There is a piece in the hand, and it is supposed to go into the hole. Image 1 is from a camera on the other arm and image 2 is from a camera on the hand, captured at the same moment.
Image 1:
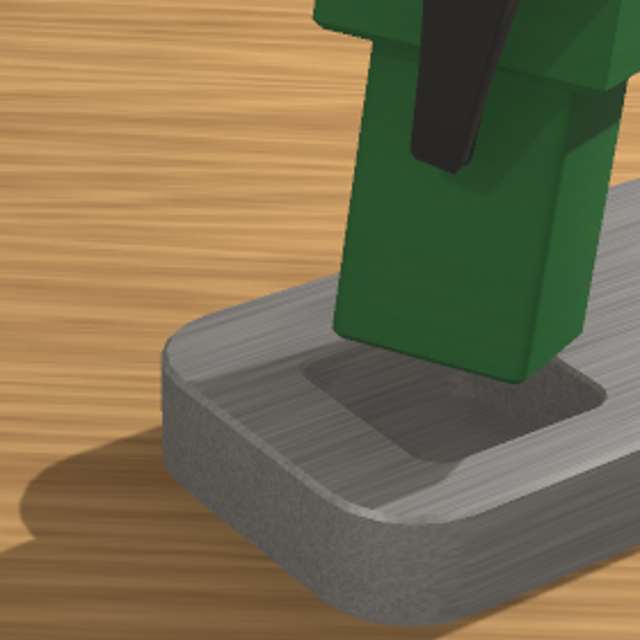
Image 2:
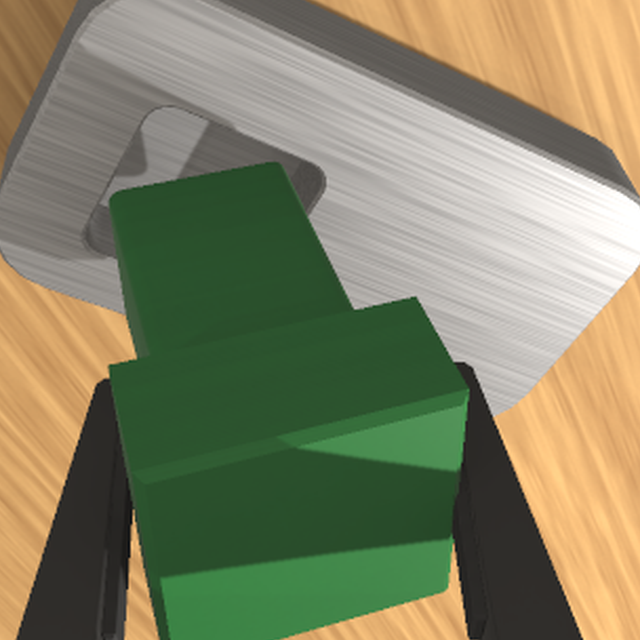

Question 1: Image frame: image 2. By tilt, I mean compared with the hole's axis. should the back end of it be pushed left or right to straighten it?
left
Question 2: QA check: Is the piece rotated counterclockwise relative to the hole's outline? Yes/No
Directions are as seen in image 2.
Yes
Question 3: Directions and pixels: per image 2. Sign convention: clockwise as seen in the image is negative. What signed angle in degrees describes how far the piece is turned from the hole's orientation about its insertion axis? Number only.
30
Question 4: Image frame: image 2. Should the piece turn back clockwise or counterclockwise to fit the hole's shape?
clockwise
